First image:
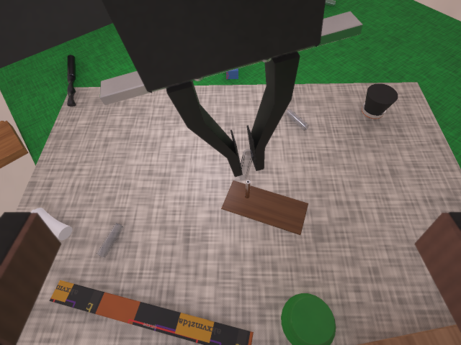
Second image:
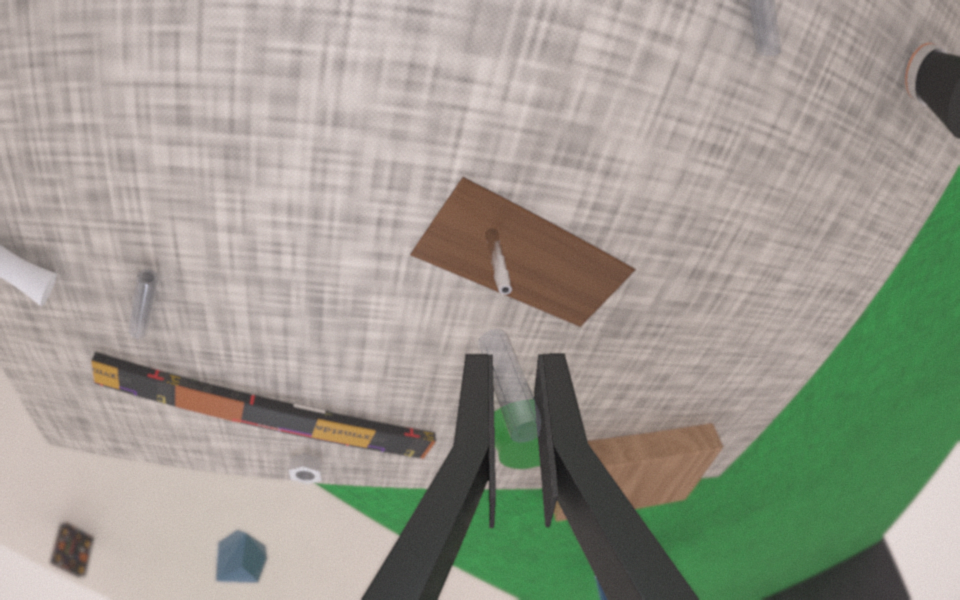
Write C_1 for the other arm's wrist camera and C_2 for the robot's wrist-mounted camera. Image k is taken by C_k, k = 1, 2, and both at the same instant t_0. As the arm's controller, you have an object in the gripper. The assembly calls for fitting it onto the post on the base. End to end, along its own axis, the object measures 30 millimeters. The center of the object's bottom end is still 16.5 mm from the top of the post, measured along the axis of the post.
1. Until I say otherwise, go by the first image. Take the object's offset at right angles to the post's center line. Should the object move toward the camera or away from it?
away

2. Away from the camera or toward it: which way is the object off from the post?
toward

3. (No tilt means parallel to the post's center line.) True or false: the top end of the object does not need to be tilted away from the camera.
True

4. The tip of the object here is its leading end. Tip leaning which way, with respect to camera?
Toward the camera.

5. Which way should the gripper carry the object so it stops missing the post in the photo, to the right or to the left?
It should carry it to the right.

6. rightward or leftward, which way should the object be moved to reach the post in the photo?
rightward

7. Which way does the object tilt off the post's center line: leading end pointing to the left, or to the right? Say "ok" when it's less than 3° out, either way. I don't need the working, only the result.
Left

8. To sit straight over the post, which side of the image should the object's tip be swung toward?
Right
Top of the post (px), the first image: [248, 181]
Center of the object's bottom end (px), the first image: [242, 176]
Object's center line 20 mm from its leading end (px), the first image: [246, 161]
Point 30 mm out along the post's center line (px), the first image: [249, 163]
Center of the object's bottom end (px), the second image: [492, 339]
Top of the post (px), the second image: [505, 289]
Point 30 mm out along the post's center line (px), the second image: [524, 369]
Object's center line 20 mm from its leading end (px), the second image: [515, 397]
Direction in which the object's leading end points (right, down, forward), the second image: [-0.25, -0.64, 0.73]
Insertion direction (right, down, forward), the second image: [-0.12, -0.67, 0.74]
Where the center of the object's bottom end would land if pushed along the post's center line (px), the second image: [484, 298]
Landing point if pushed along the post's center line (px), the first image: [242, 185]
